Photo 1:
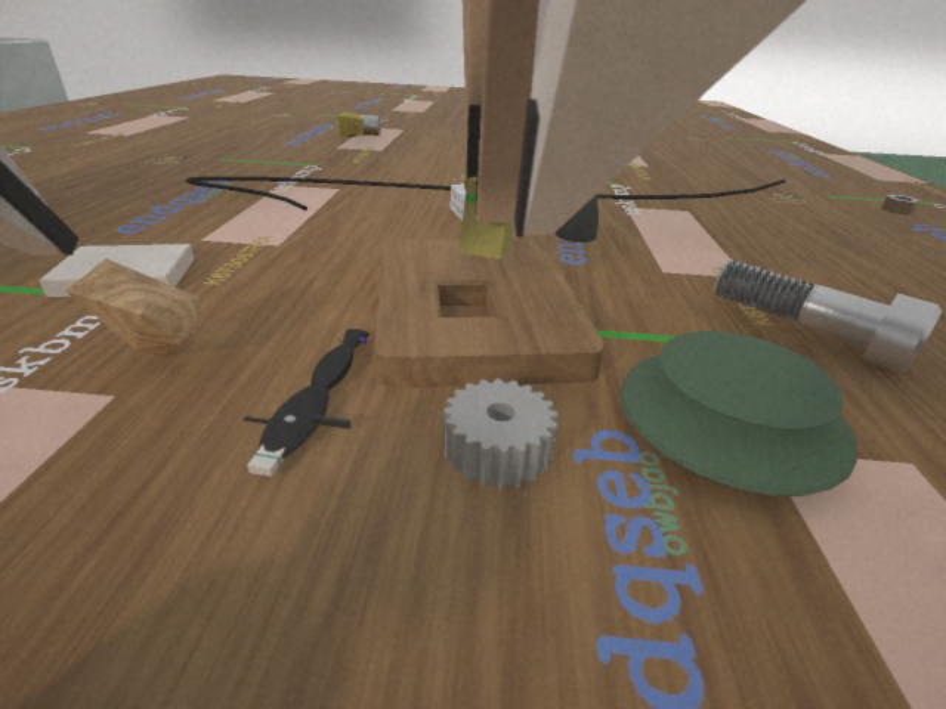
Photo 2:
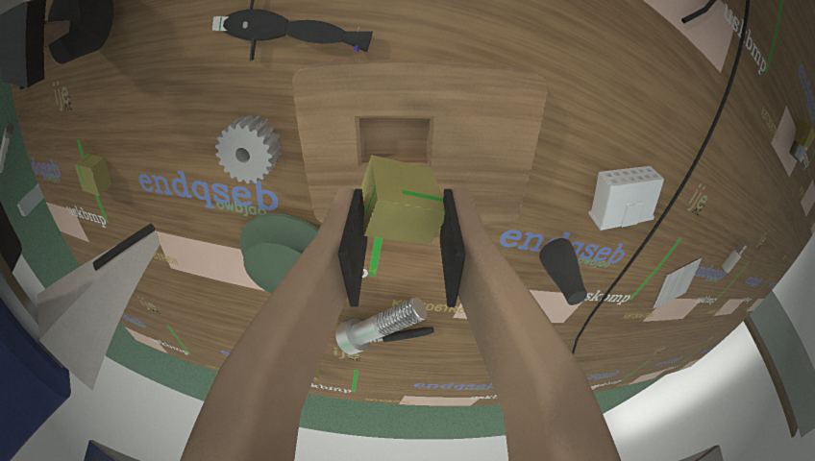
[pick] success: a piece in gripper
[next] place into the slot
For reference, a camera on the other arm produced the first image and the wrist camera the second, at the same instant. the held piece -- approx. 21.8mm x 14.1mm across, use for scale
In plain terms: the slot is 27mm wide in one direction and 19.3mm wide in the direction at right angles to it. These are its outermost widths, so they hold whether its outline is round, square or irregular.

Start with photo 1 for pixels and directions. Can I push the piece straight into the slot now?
Not yet. Tilt the piece's tail end 4° to the left and 10° toward the viewer, pivoting on its leading end. Roll it 19° anticlockwise, as seen from its tail end. Shift the piece 6.1 mm to the left and 1.8 mm toward the viewer. Then guide it straight in.

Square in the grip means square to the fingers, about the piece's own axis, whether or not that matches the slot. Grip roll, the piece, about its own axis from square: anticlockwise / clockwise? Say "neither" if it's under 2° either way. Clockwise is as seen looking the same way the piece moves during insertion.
Clockwise

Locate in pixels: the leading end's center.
(485, 250)

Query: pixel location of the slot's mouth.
(466, 297)

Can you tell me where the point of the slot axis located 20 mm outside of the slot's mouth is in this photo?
(468, 244)

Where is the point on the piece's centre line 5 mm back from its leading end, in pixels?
(487, 236)

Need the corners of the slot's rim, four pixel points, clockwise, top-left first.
(437, 281), (487, 281), (497, 314), (441, 315)

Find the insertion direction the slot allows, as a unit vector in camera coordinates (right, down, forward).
[-0.04, 0.84, 0.55]

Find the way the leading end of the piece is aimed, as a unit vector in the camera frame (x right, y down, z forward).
[-0.12, 0.91, 0.39]

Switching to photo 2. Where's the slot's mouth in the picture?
(394, 142)

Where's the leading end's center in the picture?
(395, 178)

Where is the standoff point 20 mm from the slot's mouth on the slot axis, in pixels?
(392, 165)

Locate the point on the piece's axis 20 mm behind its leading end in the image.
(404, 216)

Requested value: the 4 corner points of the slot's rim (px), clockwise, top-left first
(358, 119), (430, 119), (427, 164), (361, 164)

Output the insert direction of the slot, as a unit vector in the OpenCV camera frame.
[0.00, -0.64, 0.77]

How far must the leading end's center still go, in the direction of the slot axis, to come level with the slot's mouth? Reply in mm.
17.5 mm

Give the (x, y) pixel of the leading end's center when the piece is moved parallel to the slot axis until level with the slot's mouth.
(397, 156)

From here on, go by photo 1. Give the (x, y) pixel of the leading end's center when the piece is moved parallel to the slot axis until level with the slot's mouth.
(483, 295)

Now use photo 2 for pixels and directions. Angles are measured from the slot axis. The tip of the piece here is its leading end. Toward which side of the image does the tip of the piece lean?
Left
